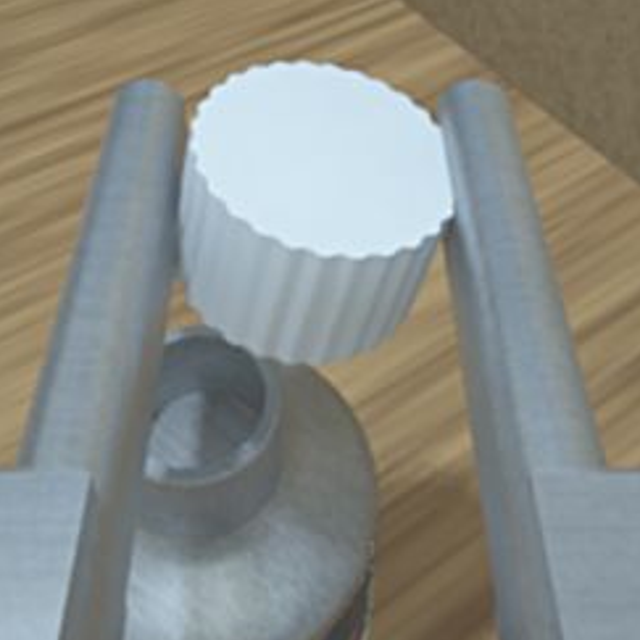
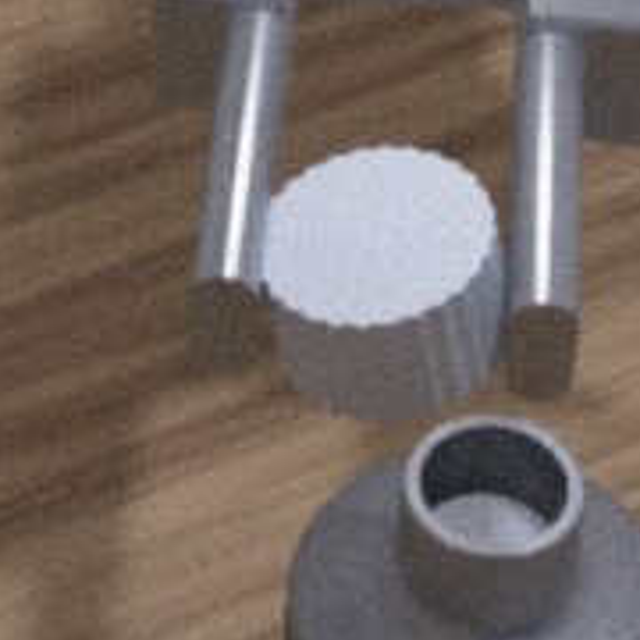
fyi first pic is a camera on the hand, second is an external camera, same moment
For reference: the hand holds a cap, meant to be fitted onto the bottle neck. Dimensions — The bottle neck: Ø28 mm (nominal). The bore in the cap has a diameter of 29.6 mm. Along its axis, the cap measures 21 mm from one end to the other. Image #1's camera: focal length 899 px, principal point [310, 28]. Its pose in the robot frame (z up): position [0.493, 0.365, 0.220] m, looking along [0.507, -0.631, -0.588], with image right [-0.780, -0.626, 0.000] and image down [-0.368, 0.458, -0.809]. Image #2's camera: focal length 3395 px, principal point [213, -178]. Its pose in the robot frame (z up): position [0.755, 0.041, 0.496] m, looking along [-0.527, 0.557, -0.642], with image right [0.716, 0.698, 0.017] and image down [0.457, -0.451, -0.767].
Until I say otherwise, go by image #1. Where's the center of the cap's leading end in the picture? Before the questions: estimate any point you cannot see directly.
[296, 254]
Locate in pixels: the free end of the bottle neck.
[194, 397]
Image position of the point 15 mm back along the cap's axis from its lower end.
[318, 179]
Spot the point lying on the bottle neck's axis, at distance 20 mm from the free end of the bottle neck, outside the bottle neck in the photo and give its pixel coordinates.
[184, 320]
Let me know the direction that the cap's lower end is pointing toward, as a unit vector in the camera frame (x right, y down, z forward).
[-0.20, 0.80, 0.57]
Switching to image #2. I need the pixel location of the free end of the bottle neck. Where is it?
[494, 484]
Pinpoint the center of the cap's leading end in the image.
[396, 330]
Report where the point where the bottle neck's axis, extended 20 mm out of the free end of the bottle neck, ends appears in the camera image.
[503, 397]
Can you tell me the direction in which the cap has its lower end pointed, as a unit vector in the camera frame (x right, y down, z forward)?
[0.19, 0.76, 0.62]
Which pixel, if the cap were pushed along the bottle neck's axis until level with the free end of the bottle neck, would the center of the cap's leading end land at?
[384, 479]
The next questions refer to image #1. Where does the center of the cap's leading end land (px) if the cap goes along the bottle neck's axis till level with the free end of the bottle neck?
[298, 392]
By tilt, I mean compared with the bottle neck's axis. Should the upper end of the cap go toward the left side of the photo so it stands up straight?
Yes
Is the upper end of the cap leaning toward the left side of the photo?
No
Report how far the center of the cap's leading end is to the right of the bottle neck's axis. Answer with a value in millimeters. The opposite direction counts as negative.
17
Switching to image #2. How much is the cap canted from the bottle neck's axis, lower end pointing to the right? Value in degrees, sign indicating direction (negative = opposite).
11.7
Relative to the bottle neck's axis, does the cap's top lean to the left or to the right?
Left
